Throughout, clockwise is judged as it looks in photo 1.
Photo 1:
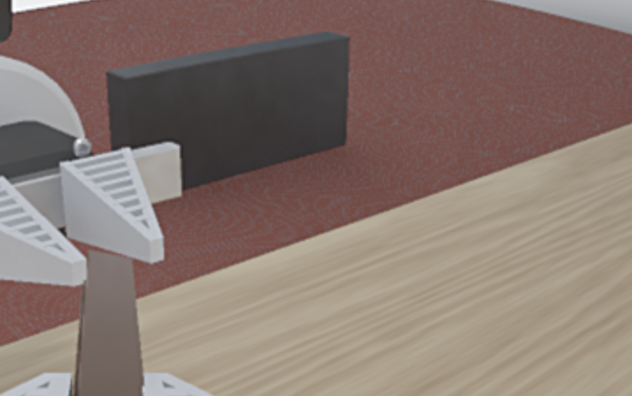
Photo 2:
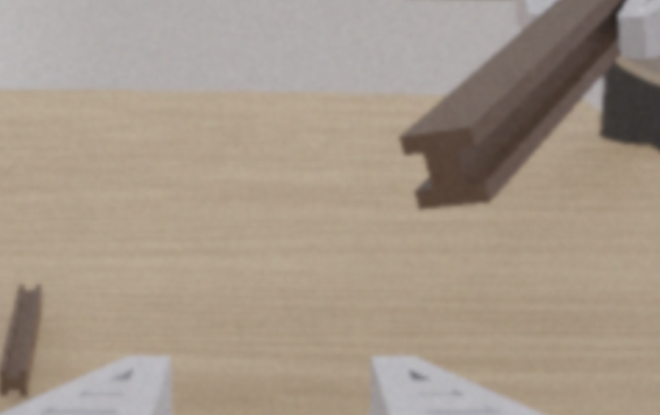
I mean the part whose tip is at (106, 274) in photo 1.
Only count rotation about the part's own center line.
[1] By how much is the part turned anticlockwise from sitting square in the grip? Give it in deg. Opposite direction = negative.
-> -11
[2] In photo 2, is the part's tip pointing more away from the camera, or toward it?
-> toward
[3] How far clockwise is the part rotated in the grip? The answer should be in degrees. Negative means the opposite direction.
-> +11
